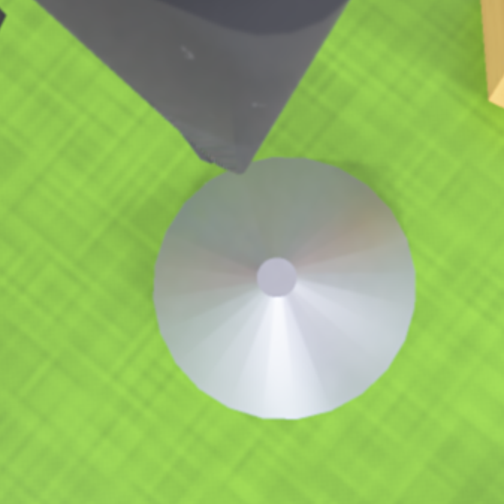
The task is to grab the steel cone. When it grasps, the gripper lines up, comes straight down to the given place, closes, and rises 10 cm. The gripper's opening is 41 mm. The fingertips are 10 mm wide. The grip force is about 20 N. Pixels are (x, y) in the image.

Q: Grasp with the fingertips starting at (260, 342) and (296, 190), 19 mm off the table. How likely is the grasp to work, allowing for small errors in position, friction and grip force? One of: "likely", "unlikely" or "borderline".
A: unlikely
